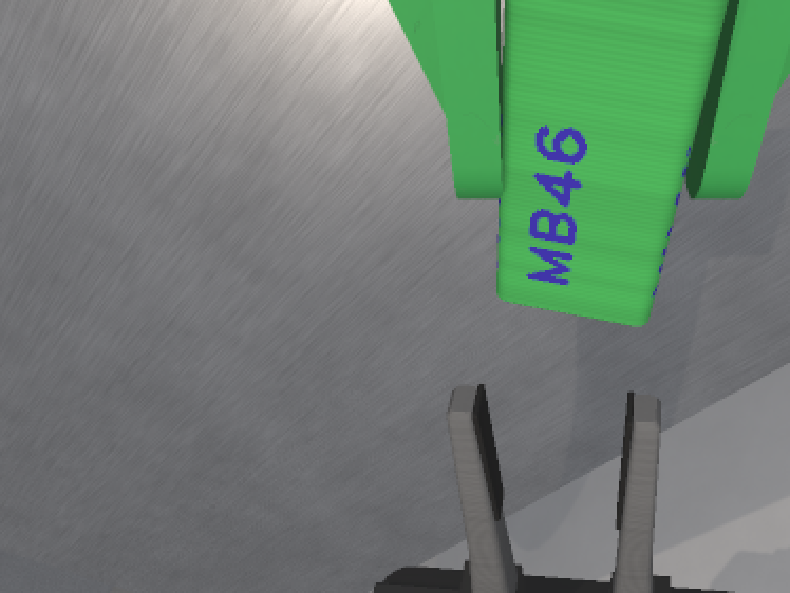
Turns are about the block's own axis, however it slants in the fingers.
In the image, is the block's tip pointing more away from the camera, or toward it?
Away
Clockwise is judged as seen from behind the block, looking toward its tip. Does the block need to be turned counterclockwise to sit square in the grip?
Yes
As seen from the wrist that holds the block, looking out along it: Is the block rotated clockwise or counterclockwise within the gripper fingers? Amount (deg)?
12.2 degrees clockwise
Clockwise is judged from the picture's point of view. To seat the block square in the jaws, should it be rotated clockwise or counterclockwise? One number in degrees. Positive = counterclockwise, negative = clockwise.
12.2
